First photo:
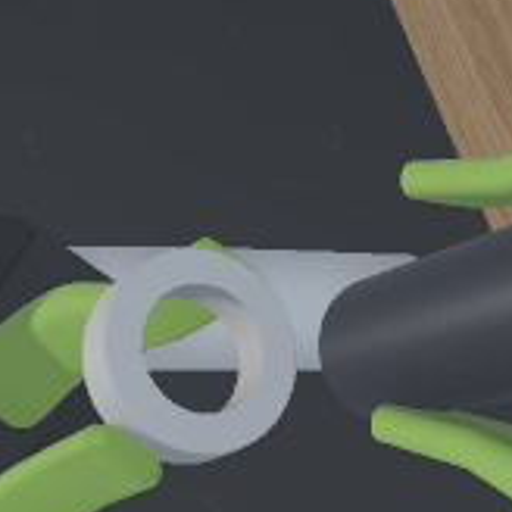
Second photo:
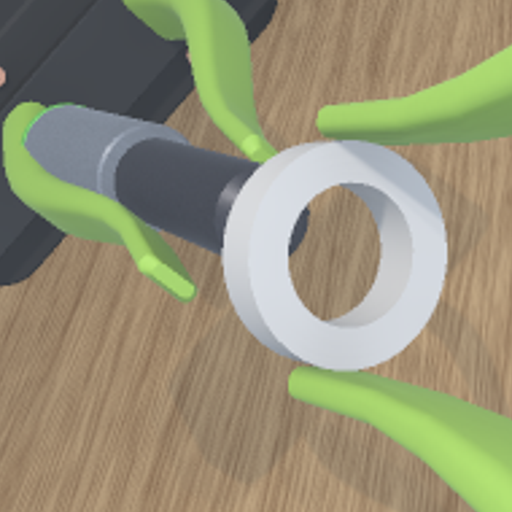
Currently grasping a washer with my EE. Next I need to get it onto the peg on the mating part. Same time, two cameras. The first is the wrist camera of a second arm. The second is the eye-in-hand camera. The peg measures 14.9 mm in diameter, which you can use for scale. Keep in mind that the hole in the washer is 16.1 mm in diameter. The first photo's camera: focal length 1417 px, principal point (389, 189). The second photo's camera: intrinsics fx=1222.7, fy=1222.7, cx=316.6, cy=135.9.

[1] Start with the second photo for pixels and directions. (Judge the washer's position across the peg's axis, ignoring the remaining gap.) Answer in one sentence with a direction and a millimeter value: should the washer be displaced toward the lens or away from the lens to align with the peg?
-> It should be displaced 7.5 mm away from the lens.
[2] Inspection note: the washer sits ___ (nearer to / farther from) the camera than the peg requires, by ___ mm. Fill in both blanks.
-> Nearer to, 7.5 mm
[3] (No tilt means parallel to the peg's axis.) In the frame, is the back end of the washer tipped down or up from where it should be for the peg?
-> up
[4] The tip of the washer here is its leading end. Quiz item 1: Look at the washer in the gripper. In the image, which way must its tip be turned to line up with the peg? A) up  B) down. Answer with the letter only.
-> A
